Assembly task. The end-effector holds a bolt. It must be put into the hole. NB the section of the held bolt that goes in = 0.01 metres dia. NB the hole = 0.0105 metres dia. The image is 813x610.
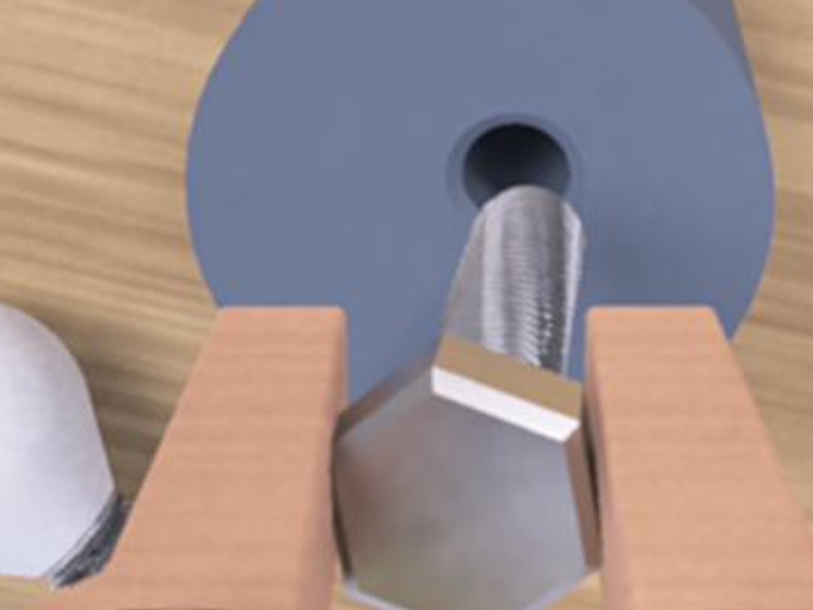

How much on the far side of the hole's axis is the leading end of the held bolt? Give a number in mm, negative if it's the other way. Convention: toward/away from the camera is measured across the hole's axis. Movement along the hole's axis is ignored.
0.6
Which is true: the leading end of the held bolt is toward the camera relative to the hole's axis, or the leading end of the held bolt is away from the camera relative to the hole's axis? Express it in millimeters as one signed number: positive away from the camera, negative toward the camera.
0.6
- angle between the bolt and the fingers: 9°
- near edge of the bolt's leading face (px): [534, 185]
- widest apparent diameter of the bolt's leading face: 107 px
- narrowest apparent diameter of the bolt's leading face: 102 px
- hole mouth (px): [515, 179]
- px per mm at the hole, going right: 10.5
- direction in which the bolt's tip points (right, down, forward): [0.12, -0.23, 0.97]
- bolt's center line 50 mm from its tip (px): [472, 463]
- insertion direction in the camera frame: [0.09, -0.35, 0.93]
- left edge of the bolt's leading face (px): [475, 230]
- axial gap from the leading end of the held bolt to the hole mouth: 12.0 mm
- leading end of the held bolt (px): [528, 237]
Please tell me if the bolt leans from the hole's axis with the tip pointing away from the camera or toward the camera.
away
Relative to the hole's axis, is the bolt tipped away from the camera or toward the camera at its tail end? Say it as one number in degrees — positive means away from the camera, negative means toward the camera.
-7
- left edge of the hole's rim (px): [460, 173]
